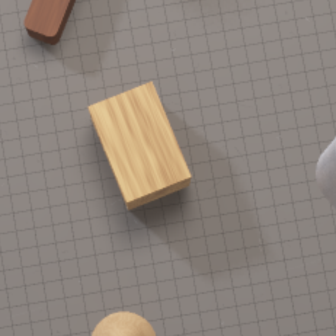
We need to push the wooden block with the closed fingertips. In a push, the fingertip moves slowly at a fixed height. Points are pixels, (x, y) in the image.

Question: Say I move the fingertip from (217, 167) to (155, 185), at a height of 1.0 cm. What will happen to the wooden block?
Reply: It slides, and turns clockwise by about 35° (seen from above).
